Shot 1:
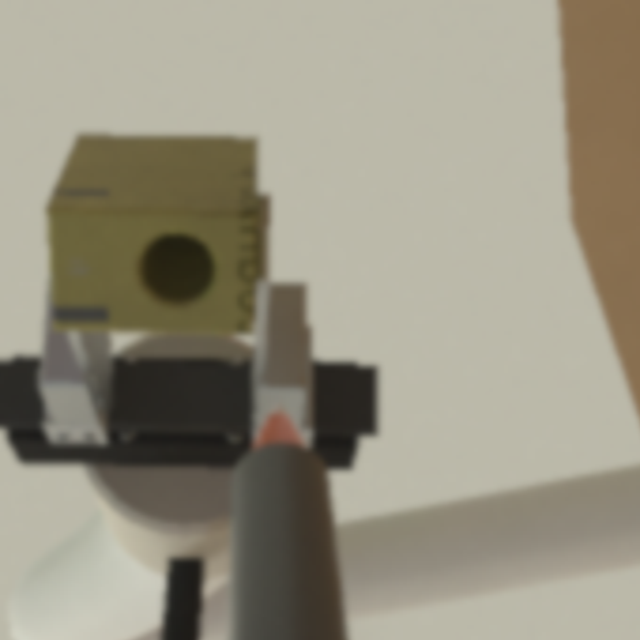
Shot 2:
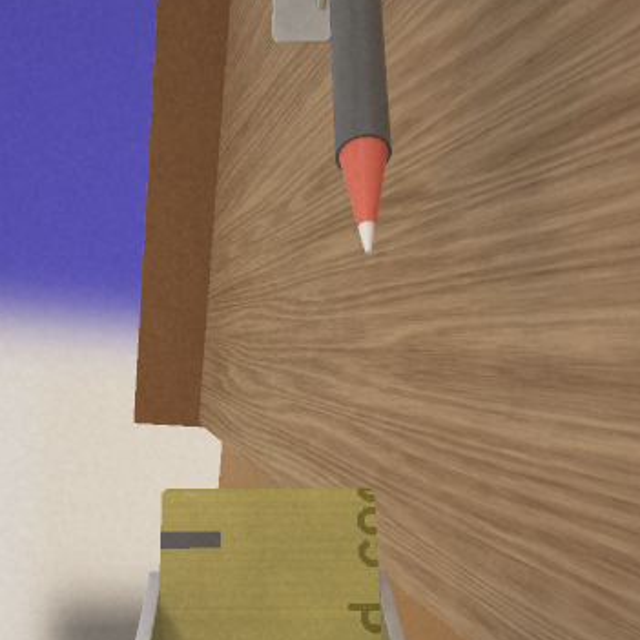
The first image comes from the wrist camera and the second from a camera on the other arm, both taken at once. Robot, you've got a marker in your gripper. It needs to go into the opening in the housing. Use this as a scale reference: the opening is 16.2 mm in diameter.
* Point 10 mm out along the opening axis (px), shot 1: (174, 288)
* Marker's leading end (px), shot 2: (368, 251)
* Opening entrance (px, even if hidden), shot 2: (290, 498)
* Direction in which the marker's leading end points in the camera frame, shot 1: [0.02, -0.44, 0.90]
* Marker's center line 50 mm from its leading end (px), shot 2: (360, 94)
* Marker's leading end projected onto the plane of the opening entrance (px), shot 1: (275, 265)
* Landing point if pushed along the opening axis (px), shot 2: (379, 498)
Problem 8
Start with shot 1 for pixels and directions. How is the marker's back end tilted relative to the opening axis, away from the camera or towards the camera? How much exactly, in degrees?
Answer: Towards, 4°
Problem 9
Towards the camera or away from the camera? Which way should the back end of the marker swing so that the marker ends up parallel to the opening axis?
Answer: Away
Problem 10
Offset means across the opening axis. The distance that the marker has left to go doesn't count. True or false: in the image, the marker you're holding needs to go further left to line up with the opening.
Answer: True
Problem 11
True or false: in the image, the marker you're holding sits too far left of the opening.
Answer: False
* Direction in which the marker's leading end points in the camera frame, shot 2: [-0.01, 0.96, -0.27]
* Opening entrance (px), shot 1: (177, 269)
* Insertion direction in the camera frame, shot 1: [0.03, -0.50, 0.86]
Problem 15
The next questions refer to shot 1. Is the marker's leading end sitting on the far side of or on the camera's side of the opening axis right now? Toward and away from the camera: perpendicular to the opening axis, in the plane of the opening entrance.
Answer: Camera's side
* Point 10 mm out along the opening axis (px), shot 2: (289, 456)
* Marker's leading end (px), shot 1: (277, 406)
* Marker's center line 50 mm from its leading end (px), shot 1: (284, 555)
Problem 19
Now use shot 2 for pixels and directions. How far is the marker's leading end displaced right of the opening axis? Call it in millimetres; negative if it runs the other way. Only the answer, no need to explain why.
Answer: 21
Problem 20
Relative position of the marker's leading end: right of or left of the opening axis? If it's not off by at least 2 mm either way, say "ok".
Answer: Right
